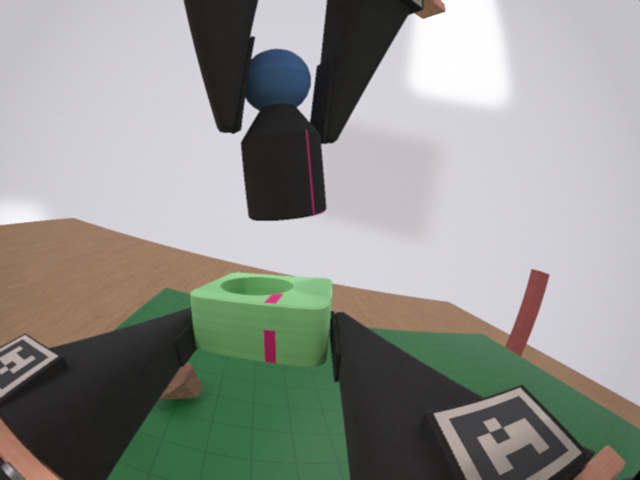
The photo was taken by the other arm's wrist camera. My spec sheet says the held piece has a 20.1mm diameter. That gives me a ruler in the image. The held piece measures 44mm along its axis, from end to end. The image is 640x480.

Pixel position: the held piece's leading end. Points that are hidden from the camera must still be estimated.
(287, 213)
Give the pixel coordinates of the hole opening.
(256, 284)
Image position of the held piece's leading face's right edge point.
(324, 209)
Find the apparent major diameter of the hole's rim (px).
73 px
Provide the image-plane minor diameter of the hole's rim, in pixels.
18 px
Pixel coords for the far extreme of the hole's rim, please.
(258, 277)
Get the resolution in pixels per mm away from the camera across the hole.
0.8
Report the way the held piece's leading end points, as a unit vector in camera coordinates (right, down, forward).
[0.09, 0.97, 0.23]
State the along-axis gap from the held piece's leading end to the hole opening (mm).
21.0 mm
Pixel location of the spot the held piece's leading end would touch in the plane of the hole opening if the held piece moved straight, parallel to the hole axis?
(286, 293)
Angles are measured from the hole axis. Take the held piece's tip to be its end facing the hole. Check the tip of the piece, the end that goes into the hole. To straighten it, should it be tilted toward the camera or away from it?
Toward the camera
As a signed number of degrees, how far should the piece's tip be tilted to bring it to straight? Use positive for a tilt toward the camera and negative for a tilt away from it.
+9.7°
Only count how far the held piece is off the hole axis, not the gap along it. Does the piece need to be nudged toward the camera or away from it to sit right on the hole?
Away from it
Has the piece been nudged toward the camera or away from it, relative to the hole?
Toward it
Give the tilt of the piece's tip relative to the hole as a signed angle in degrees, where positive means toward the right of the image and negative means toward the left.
+8.0°
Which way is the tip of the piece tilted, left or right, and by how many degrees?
Right, 8.0 degrees
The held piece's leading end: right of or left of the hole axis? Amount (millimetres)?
right, 8.3 mm
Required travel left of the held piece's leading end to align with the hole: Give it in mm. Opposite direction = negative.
8.3
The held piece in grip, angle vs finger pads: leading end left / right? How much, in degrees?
right, 8.8°
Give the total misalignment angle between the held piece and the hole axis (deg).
12.6°
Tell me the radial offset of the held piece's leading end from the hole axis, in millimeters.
12.3 mm
